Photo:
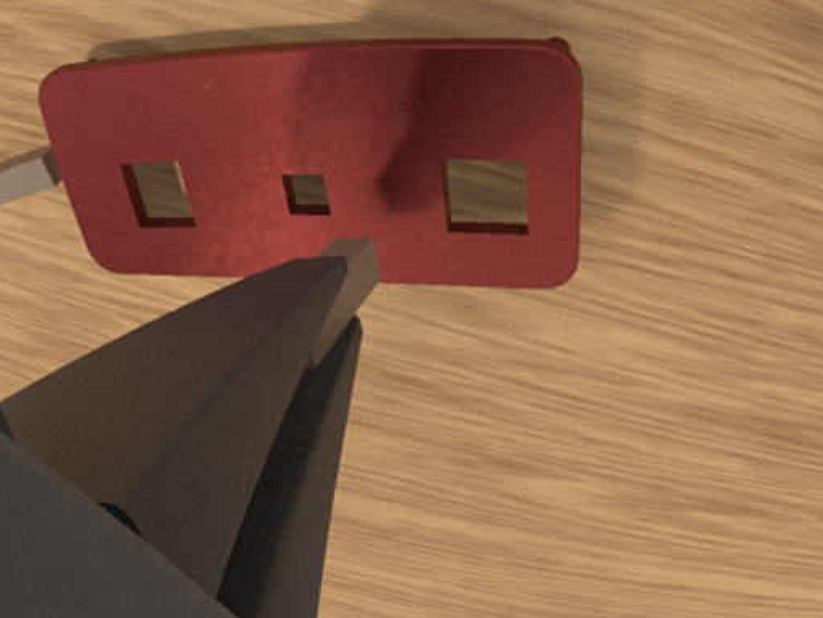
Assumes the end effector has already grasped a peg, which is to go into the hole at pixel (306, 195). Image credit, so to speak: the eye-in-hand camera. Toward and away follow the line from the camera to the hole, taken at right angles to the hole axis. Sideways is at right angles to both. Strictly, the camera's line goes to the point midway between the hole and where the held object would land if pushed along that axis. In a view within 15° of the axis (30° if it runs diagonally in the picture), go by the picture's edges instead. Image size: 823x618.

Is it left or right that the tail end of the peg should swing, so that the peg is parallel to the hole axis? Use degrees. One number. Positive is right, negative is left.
9
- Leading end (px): [357, 258]
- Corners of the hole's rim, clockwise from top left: [280, 174], [323, 174], [331, 215], [289, 215]
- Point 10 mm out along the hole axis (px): [285, 226]
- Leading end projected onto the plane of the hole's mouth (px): [373, 227]
